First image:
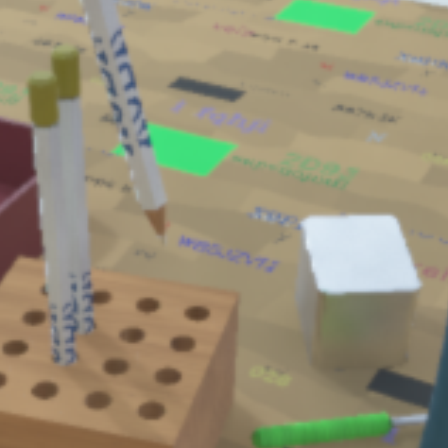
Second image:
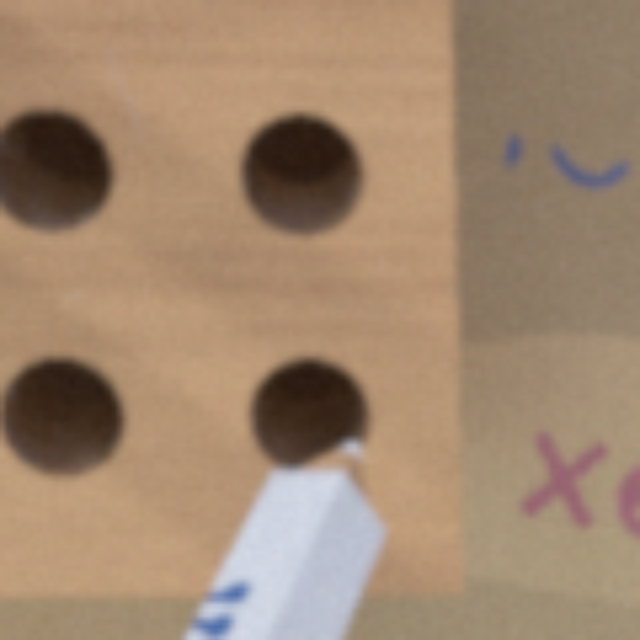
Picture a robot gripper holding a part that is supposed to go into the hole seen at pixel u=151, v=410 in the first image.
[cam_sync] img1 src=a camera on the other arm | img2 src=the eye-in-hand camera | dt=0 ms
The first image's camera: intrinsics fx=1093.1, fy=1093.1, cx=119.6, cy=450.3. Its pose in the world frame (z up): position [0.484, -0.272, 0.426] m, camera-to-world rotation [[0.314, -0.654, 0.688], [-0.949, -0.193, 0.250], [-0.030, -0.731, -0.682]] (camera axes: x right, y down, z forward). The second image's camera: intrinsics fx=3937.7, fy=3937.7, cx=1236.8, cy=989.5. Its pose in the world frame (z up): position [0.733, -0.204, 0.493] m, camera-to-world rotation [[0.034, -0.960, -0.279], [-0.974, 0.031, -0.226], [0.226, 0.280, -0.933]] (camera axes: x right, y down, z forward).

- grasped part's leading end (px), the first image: (164, 244)
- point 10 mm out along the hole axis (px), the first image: (151, 382)
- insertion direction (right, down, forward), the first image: [0.03, 0.73, 0.68]
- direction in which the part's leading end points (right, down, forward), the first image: [0.24, 0.63, 0.74]
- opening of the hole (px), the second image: (310, 417)
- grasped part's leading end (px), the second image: (353, 449)
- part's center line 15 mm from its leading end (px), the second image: (307, 546)
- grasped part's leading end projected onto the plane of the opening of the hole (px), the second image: (341, 332)
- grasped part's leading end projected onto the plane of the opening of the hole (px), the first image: (164, 399)
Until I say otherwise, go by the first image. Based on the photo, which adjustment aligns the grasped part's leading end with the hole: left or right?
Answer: left
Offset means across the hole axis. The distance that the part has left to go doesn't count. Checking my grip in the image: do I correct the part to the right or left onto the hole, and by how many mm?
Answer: Left, 3.6 mm
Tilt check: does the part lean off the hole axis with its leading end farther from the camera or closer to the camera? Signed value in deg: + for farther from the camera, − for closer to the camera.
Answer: 6.7
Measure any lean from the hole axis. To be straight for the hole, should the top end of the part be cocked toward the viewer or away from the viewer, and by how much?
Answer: Away from the viewer, 6.7°
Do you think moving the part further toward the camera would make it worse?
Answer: No
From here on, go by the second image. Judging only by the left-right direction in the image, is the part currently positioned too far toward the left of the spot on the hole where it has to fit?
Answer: No
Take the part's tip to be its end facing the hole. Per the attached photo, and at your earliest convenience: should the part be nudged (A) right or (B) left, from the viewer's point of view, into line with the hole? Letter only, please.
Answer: B
